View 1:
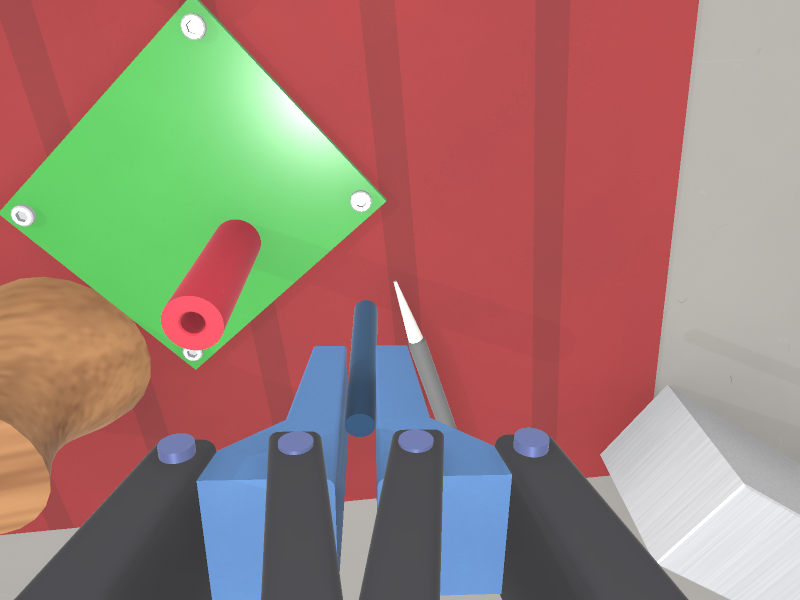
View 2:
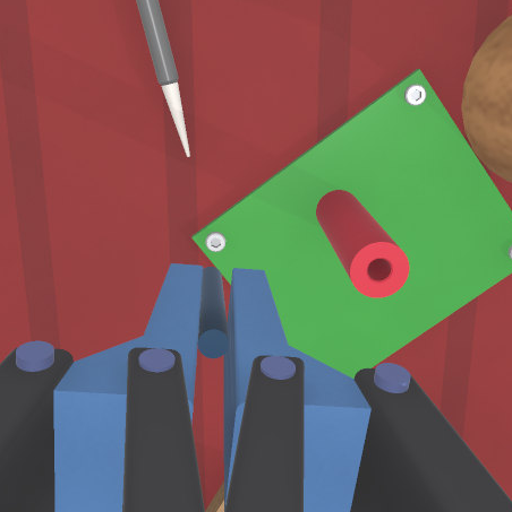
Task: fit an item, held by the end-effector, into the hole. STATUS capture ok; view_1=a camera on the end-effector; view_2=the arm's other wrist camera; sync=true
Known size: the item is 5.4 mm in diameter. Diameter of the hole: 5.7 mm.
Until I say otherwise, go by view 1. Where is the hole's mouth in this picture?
(192, 323)

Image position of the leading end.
(365, 310)

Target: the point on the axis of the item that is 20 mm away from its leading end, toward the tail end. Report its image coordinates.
(363, 362)

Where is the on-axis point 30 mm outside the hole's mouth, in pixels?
(150, 399)

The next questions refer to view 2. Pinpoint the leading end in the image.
(210, 277)

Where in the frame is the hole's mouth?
(379, 270)

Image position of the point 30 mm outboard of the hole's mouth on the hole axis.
(418, 325)

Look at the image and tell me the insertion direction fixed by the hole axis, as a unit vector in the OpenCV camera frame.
[-0.05, -0.28, 0.96]

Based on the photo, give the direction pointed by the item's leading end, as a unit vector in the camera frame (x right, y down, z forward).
[-0.08, -0.21, 0.98]

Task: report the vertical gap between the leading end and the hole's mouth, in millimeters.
2.0

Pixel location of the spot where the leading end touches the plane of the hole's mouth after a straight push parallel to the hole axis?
(210, 274)

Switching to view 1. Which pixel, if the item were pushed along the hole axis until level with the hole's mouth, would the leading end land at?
(366, 306)

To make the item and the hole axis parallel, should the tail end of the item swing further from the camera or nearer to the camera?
Nearer

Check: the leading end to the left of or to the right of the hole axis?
Right

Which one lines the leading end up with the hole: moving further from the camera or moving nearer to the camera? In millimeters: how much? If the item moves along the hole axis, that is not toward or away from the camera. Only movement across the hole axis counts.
16.4 mm further

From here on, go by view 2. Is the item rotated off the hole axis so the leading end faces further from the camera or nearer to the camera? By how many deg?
3° further
